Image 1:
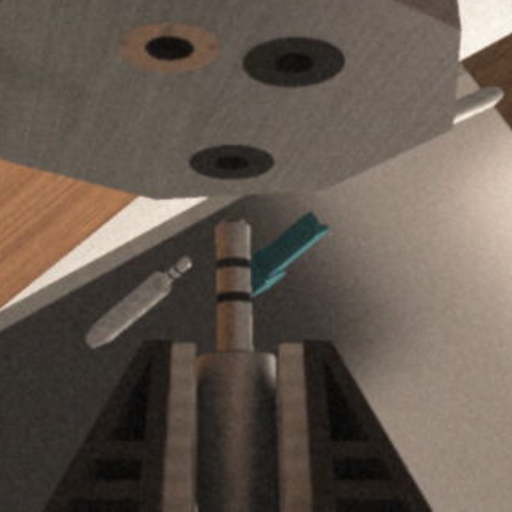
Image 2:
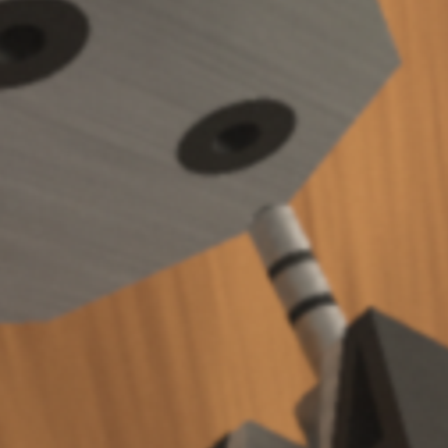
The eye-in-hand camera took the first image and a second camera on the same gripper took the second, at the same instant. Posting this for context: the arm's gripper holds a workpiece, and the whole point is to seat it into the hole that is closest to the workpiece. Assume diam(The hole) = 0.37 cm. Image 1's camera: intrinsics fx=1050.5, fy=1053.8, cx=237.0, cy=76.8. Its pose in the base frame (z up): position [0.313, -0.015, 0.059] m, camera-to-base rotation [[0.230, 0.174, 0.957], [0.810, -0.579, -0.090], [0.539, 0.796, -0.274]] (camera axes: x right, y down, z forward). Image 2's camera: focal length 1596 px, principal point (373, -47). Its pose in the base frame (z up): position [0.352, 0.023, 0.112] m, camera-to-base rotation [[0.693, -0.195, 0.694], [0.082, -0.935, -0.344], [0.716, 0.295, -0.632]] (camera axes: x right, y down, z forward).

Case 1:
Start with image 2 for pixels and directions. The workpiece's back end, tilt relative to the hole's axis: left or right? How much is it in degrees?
4° right
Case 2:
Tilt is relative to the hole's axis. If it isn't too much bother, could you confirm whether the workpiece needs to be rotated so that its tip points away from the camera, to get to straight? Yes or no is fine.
Yes
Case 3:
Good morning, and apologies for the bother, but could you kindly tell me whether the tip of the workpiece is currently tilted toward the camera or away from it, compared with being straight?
Toward
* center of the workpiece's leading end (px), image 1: (232, 221)
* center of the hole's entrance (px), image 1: (231, 162)
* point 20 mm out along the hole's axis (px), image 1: (233, 347)
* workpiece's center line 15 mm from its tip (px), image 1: (235, 368)
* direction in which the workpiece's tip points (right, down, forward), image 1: [-0.02, -0.92, 0.40]
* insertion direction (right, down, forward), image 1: [-0.01, -0.88, 0.47]
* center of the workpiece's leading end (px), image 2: (266, 213)
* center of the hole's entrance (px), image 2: (236, 137)
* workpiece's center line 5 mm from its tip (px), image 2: (294, 273)
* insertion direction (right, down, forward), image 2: [-0.35, -0.74, 0.58]
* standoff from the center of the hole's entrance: 7 mm
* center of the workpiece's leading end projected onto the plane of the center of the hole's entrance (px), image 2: (237, 137)
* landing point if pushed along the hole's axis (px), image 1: (232, 162)
